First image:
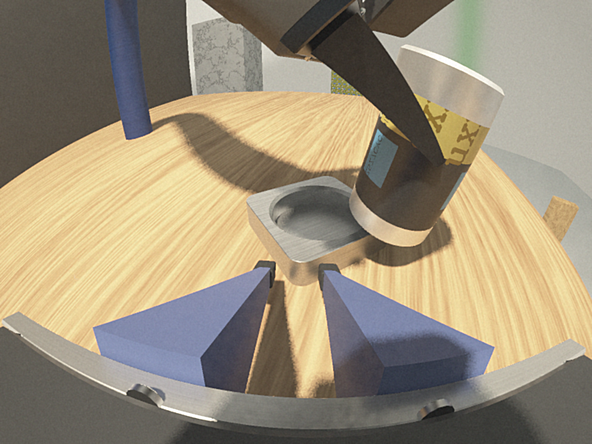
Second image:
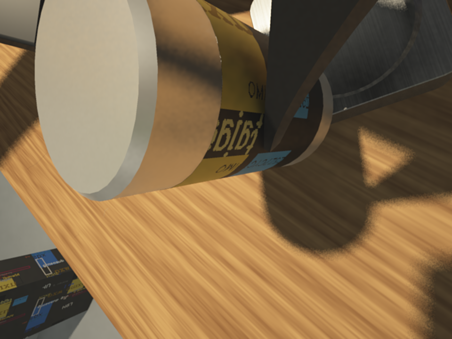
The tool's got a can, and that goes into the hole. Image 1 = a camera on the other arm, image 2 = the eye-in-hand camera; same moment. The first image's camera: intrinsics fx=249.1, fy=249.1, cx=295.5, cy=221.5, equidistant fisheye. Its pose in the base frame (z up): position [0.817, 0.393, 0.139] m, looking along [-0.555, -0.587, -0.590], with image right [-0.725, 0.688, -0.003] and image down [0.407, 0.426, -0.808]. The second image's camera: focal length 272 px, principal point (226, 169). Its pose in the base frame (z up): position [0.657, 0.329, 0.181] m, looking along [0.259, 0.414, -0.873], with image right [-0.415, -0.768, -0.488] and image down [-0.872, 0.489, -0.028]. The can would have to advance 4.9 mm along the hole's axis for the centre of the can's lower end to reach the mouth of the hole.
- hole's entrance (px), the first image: (318, 208)
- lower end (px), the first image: (388, 215)
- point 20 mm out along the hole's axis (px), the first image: (320, 178)
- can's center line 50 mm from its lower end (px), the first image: (426, 138)
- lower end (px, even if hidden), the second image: (278, 112)
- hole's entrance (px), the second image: (337, 29)
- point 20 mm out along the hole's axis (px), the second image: (329, 2)
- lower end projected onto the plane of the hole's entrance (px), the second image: (282, 114)
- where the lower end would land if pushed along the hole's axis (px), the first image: (386, 222)
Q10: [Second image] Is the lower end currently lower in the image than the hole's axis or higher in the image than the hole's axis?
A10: lower
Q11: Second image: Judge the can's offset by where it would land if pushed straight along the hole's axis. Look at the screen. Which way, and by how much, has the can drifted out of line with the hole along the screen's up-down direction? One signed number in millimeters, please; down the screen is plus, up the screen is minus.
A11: +34.1 mm
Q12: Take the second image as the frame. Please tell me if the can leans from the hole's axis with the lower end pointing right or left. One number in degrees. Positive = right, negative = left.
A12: 10
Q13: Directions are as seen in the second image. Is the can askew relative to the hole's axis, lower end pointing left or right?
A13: right
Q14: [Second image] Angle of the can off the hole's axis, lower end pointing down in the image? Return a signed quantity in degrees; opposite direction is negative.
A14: -7
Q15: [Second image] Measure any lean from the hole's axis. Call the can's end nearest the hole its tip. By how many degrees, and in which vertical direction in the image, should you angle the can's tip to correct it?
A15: 7° down
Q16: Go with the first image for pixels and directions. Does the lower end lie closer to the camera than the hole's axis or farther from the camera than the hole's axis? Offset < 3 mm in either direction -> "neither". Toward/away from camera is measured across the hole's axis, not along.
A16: closer
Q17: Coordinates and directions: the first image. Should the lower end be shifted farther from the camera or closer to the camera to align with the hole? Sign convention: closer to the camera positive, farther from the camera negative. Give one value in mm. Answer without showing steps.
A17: -3.7
